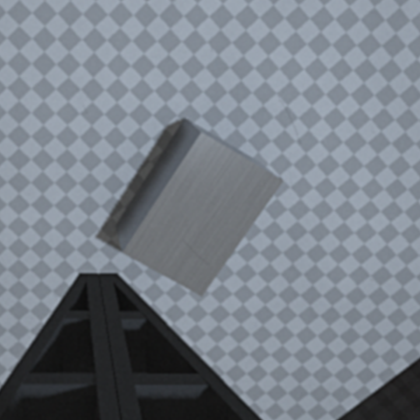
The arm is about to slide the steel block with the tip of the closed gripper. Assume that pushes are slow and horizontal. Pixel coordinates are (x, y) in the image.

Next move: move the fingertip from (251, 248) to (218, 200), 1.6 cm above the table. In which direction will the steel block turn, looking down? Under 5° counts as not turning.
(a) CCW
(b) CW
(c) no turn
a
